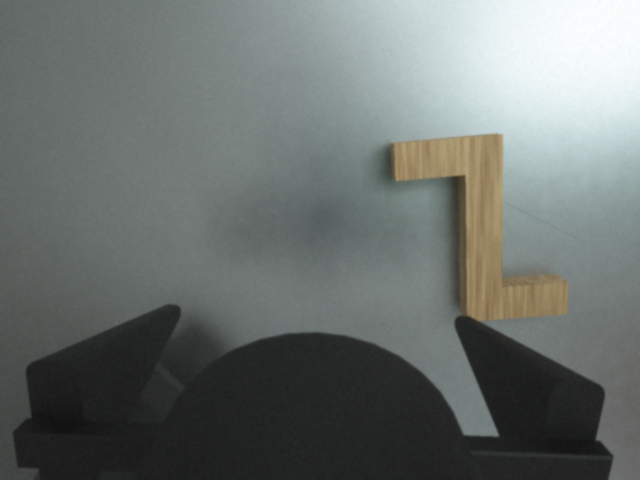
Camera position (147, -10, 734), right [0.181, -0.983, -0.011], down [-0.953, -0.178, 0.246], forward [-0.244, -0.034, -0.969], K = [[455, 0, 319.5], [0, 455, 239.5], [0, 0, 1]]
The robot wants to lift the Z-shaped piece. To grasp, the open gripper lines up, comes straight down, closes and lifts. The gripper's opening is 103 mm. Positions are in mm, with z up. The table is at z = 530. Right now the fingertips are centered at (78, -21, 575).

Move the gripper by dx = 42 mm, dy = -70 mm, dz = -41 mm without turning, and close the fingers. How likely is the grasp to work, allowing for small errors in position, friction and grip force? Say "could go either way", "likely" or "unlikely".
likely

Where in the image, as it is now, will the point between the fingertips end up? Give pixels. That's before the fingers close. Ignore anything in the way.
(489, 221)

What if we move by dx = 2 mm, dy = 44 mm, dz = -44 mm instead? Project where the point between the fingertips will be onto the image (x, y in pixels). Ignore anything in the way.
(228, 257)

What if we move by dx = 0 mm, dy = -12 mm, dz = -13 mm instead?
(346, 308)

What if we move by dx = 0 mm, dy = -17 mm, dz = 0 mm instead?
(363, 324)
